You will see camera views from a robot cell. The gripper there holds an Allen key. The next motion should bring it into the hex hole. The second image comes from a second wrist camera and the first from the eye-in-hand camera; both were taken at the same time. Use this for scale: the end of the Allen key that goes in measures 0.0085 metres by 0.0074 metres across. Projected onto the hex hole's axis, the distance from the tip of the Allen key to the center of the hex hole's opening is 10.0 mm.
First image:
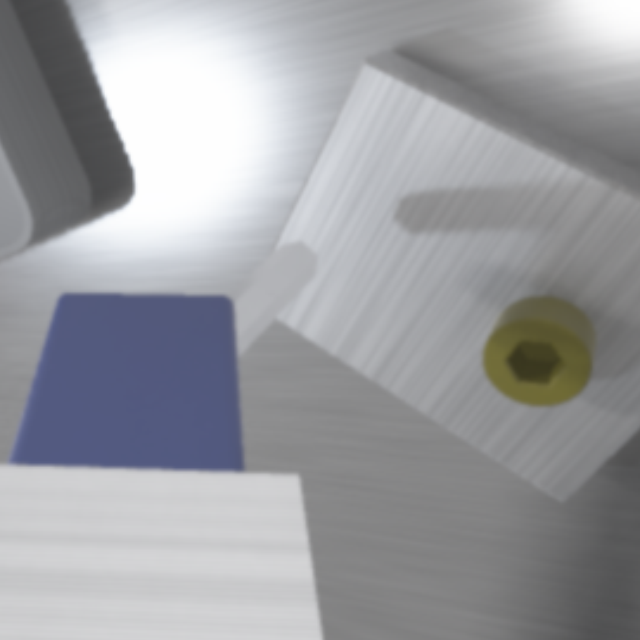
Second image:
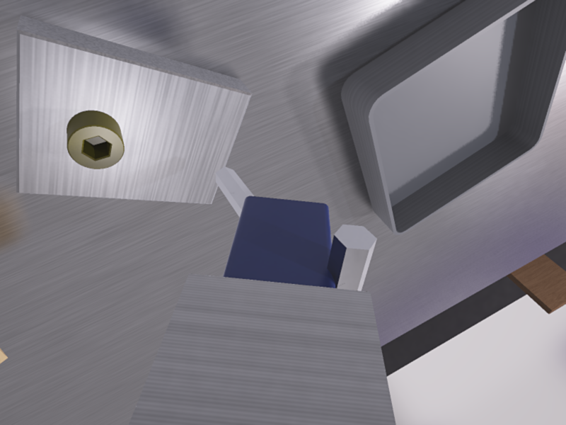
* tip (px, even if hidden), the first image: [299, 259]
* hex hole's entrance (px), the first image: [534, 364]
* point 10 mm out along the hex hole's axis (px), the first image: [526, 389]
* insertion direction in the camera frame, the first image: [0.53, -0.38, 0.76]
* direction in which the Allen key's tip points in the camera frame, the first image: [0.56, -0.47, 0.68]
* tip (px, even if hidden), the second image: [224, 175]
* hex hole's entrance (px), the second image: [96, 148]
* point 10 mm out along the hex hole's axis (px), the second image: [98, 164]
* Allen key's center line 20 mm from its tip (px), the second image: [243, 201]
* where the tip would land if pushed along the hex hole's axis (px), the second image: [216, 161]
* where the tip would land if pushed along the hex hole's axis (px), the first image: [318, 243]
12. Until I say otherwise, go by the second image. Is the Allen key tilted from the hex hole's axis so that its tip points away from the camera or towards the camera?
away
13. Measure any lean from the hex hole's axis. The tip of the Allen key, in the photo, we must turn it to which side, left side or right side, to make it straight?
right
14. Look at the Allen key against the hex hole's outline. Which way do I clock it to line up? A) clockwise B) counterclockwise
A
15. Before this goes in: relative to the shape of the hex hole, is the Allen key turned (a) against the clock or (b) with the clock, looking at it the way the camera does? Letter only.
a
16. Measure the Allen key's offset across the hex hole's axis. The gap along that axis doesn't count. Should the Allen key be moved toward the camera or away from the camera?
toward the camera
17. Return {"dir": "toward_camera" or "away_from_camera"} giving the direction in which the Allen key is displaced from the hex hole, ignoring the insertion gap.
{"dir": "away_from_camera"}
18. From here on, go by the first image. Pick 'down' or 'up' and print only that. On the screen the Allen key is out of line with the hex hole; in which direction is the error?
up
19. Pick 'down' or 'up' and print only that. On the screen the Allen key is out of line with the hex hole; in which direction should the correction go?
down
